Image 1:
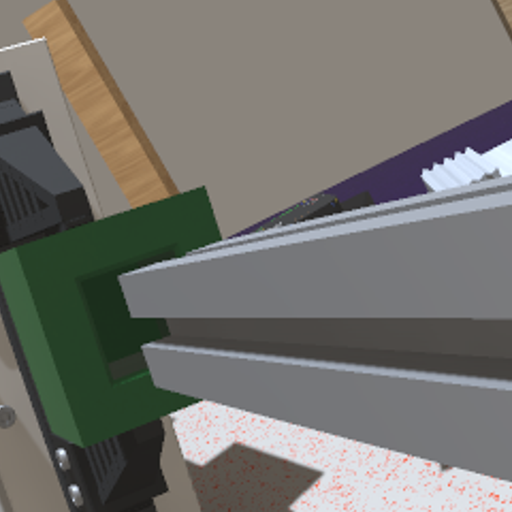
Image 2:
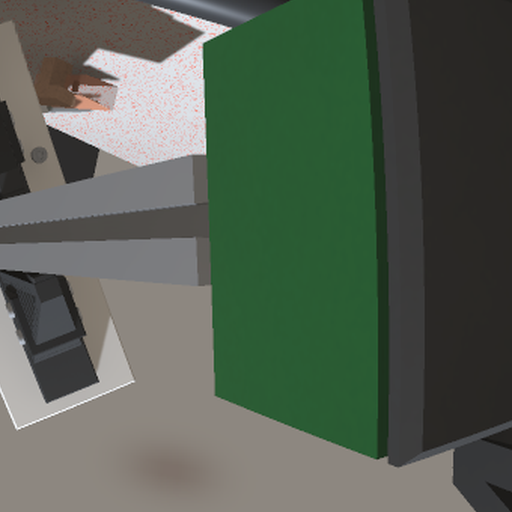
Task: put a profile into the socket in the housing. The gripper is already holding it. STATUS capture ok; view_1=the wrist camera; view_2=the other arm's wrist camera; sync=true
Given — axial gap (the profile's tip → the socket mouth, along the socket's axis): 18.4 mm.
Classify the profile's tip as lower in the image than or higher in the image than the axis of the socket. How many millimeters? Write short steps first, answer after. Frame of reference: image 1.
Leading end at (189, 312), socket at (145, 314)
Gap along the axis ≈ 18.4 mm
Pushed straight in, it lands at (145, 313)
Its miss has a component of 0.1 px toward the top of the picture
Scale that way ≈ 6.76 px/mm
Offset = 0.1 / 6.76 = 0.0 mm
Final answer: 0.0 mm
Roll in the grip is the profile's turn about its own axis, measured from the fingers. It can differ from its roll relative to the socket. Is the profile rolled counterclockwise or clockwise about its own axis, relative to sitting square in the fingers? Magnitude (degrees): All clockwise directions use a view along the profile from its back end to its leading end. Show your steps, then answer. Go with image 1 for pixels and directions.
Across its leading end, its midline runs from (171, 258) to (207, 366)
Square in the fingers, that would run from (188, 255) to (190, 370)
So it's rolled about 18° counterclockwise
Final answer: 18 degrees counterclockwise
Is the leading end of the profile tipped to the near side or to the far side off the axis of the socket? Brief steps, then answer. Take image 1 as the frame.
Leading end at (189, 312)
50 mm back along its center line: (357, 310)
If it were straight, that would be at (397, 307)
The difference has a component of 39.1 px to the near side
At about 10.14 px/mm, that's 39.1 / 10.14 = 3.9 mm
Its back end leans asin(3.9 / 50) = 4° that way, so its leading end points to the far side
Final answer: far side
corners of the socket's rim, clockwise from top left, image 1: (81, 281), (175, 248), (206, 345), (114, 380)
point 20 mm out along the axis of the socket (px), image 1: (193, 312)
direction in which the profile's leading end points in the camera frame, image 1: [-0.26, -0.02, 0.97]
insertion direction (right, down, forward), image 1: [-0.33, -0.02, 0.94]
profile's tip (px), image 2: (248, 218)
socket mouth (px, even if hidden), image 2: (347, 214)
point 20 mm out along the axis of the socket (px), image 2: (241, 218)
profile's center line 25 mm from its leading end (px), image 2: (150, 225)
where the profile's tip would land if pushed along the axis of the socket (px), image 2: (348, 214)
